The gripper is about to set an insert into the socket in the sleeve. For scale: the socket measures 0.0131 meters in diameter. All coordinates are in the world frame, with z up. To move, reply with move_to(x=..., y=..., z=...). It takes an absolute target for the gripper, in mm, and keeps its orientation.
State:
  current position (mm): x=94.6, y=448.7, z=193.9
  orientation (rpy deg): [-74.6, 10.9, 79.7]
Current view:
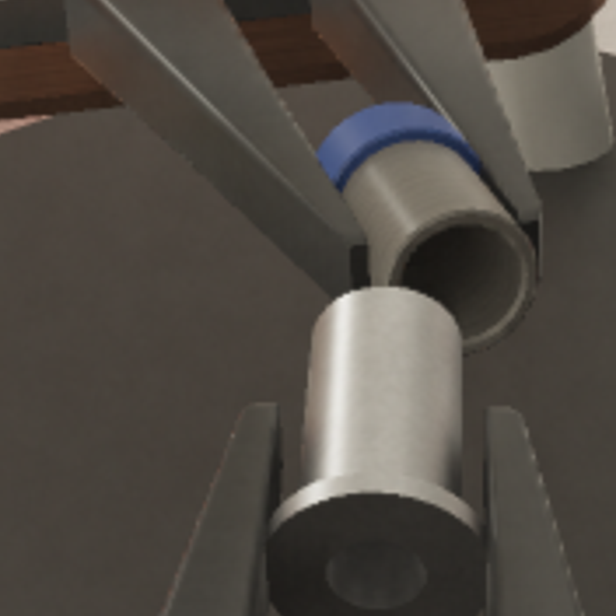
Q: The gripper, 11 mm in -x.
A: move_to(x=83.6, y=448.7, z=193.9)
